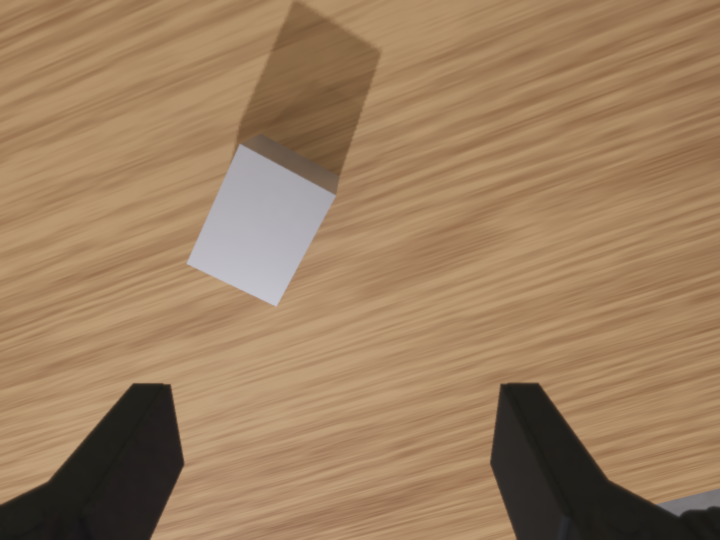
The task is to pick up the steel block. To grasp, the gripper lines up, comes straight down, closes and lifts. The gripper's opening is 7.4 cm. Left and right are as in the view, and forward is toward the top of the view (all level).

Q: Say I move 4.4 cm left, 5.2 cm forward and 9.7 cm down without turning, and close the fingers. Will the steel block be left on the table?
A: Yes.

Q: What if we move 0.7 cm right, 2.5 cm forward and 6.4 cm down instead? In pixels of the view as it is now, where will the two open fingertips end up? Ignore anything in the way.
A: [254, 239] and [471, 239]

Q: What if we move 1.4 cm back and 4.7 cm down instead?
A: [233, 364] and [452, 364]

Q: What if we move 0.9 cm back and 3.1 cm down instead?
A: [217, 380] and [462, 380]

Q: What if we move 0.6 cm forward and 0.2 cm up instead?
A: [172, 410] and [499, 410]

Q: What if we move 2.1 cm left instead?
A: [88, 425] and [404, 424]

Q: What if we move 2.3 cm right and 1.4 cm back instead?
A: [282, 471] and [583, 470]
